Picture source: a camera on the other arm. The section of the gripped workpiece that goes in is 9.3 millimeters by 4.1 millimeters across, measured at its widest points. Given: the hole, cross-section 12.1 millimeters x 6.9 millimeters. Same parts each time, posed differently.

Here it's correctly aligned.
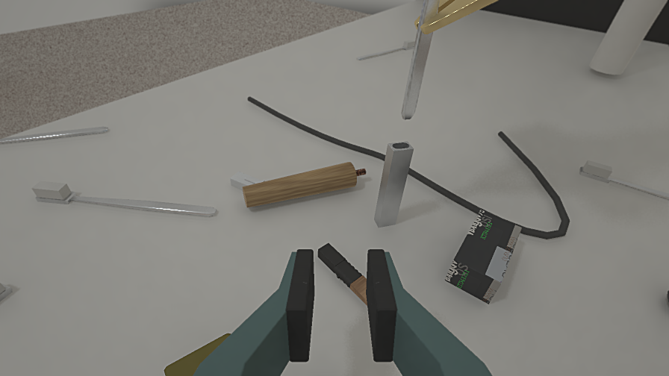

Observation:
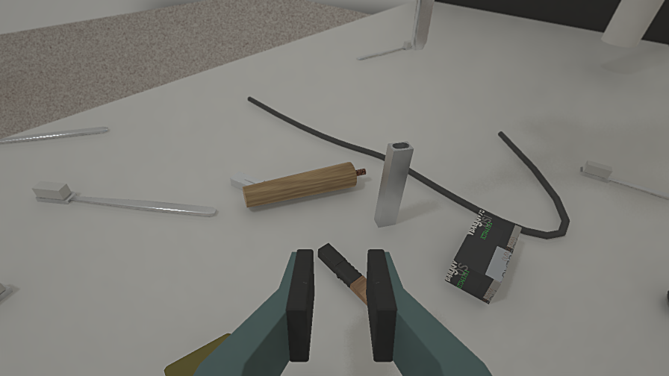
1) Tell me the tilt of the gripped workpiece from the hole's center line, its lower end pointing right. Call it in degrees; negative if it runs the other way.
3

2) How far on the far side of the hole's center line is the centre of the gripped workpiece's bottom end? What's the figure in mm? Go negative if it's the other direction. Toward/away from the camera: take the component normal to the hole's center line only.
-1

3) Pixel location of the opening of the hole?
[400, 145]

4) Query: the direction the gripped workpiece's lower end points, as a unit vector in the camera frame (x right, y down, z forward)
[-0.01, 0.77, 0.64]

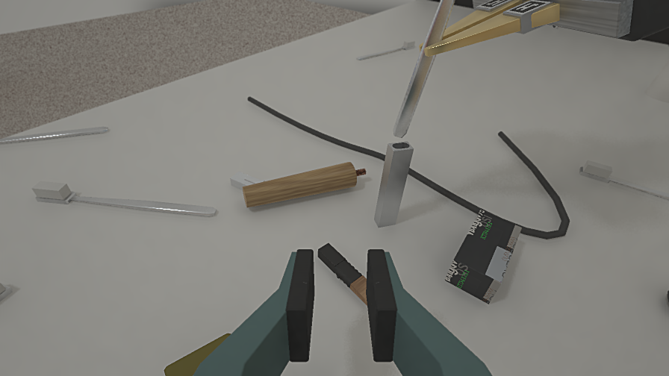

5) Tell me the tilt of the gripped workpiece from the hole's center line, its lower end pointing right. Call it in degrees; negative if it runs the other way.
-8

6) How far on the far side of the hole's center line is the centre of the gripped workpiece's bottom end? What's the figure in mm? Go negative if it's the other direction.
-2

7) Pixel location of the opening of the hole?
[400, 145]

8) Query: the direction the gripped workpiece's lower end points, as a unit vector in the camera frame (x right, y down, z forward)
[-0.25, 0.84, 0.49]

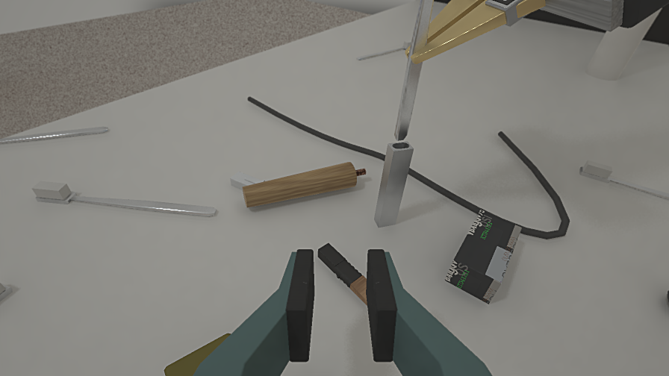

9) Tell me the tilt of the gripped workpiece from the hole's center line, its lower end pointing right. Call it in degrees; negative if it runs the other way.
1

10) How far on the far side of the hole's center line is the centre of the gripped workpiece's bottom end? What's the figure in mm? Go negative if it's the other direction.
-1

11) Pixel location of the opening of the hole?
[400, 145]

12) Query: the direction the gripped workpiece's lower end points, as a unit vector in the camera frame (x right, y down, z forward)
[-0.05, 0.77, 0.63]

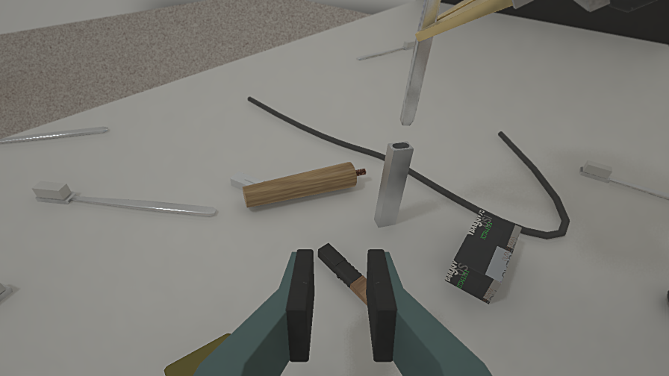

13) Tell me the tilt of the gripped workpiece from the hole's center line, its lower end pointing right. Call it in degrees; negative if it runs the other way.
0

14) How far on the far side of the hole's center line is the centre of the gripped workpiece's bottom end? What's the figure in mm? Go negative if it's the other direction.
-2

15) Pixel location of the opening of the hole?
[400, 145]

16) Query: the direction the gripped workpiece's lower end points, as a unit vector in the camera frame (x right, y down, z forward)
[-0.06, 0.78, 0.63]

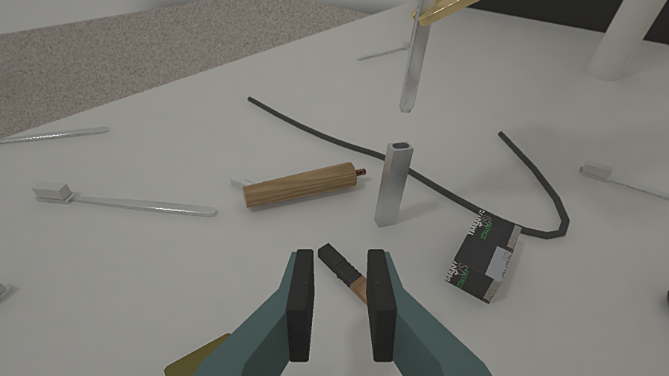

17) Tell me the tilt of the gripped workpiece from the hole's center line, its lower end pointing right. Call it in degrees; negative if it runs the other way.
1

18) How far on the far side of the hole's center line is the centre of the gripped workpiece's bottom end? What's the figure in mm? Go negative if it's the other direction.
0

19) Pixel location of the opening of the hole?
[400, 145]

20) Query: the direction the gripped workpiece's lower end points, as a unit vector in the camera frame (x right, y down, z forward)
[-0.04, 0.76, 0.65]

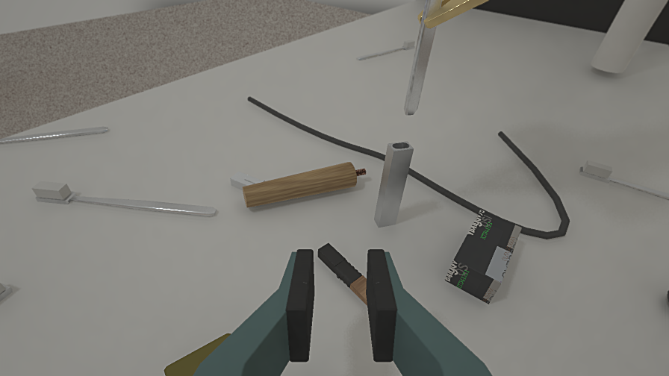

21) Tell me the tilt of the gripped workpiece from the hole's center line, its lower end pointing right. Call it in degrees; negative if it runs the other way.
0

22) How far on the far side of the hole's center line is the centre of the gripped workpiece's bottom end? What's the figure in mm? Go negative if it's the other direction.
1

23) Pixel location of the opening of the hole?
[400, 145]

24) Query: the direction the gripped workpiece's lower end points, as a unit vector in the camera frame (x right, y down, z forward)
[-0.06, 0.78, 0.63]
